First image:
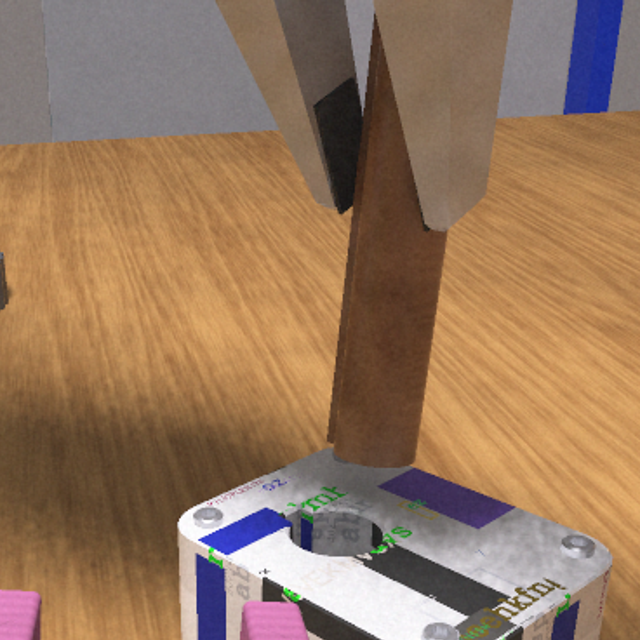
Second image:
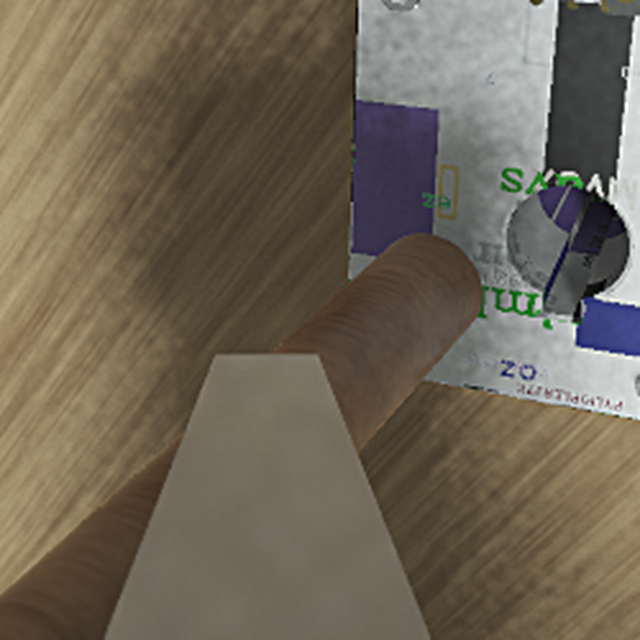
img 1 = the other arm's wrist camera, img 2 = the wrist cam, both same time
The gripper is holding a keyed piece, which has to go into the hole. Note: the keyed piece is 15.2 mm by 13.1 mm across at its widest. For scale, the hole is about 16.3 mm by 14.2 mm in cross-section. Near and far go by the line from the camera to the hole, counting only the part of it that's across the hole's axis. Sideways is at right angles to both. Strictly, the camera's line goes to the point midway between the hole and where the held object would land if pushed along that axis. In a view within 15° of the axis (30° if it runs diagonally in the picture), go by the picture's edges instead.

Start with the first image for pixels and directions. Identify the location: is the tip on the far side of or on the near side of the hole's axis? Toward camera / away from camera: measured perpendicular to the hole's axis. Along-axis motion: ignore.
Far side

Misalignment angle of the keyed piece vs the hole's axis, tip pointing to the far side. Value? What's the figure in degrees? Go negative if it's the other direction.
-8

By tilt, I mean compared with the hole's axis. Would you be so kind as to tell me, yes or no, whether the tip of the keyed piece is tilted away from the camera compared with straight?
No

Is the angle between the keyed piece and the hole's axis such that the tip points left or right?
Left

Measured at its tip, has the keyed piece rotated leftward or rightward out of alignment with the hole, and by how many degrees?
Leftward, 4°
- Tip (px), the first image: [374, 454]
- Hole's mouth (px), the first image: [336, 531]
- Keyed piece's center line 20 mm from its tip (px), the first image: [389, 332]
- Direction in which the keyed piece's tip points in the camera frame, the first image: [-0.05, 0.94, 0.34]
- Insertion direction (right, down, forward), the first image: [0.03, 0.89, 0.45]
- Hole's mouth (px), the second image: [566, 245]
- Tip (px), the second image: [430, 285]
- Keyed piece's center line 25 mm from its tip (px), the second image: [332, 383]
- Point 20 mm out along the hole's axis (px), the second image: [533, 317]
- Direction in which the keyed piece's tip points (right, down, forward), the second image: [0.49, -0.37, 0.79]
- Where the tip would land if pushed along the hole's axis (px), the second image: [444, 263]
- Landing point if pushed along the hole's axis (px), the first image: [372, 490]
